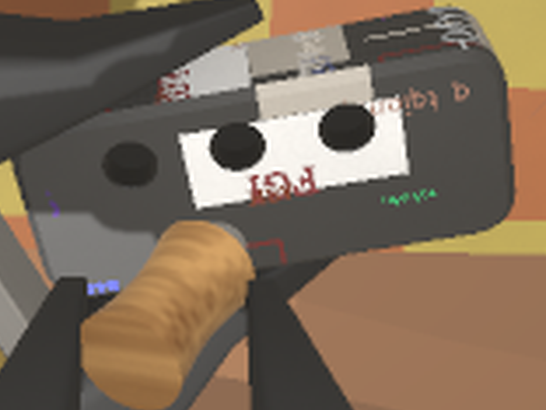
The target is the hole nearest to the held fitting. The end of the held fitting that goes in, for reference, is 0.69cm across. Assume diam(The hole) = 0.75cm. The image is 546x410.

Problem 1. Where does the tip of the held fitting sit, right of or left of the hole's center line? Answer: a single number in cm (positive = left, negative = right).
0.3
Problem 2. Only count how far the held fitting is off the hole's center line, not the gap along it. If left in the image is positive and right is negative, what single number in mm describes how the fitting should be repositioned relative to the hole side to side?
-3 mm
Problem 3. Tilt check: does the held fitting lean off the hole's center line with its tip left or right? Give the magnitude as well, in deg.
right, 27 degrees
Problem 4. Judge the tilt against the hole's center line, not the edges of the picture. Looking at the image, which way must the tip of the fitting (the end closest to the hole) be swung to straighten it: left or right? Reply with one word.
left
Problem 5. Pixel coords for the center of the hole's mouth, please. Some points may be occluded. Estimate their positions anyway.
(237, 147)
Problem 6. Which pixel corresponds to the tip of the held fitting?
(223, 243)
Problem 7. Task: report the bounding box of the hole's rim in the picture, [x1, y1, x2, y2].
[211, 124, 263, 169]
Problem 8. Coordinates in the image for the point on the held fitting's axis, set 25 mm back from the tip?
(131, 358)
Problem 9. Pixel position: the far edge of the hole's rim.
(238, 169)
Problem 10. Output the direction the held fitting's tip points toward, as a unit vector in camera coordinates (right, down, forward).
[0.47, -0.45, 0.76]
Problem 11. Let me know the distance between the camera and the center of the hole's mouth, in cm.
17.7 cm
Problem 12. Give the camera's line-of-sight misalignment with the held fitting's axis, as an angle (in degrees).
42 degrees
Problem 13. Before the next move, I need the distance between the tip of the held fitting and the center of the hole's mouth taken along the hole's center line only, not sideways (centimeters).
2.2 cm
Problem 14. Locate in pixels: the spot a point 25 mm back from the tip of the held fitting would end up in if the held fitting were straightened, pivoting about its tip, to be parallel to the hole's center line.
(231, 372)
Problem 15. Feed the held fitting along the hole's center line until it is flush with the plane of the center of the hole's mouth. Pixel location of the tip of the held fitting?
(218, 155)
